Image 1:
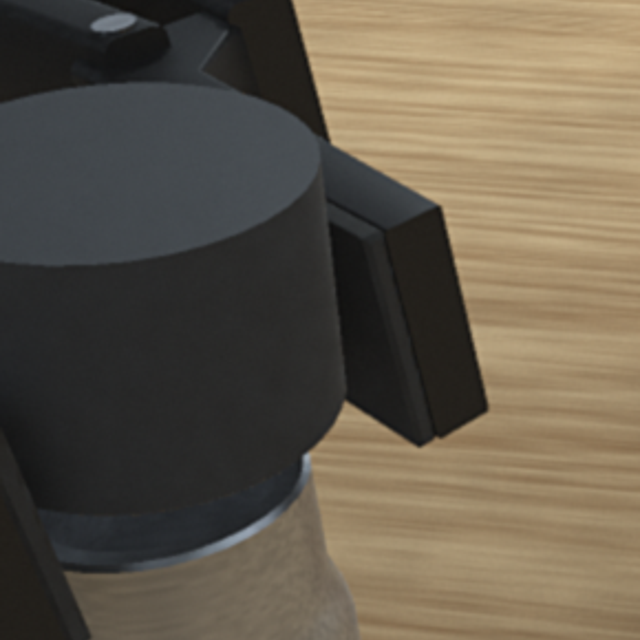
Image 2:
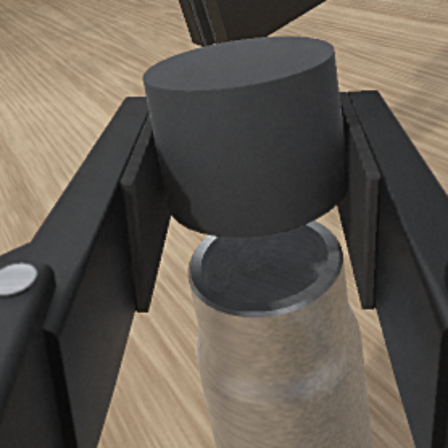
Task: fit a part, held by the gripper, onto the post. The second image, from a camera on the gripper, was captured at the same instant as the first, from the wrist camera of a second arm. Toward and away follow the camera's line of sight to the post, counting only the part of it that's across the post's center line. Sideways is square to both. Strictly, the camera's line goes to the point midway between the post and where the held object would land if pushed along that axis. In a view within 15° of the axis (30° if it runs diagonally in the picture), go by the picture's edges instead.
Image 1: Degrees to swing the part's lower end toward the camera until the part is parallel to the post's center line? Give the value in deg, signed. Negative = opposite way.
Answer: 5

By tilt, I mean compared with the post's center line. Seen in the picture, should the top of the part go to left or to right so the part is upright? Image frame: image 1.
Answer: left

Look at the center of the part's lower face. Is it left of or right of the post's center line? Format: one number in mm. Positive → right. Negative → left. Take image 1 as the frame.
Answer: 1

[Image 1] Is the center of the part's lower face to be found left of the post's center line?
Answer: No

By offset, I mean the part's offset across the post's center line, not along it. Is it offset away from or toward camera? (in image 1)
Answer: Toward

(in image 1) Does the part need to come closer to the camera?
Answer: No.
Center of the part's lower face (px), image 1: x=156, y=405
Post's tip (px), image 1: x=156, y=481
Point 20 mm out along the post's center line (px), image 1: x=112, y=294
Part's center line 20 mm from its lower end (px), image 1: x=120, y=210
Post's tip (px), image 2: x=264, y=256
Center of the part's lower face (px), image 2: x=257, y=188
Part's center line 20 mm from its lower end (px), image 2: x=241, y=83
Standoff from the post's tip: 11 mm
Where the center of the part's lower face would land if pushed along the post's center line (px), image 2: x=265, y=238
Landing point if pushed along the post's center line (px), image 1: x=179, y=503
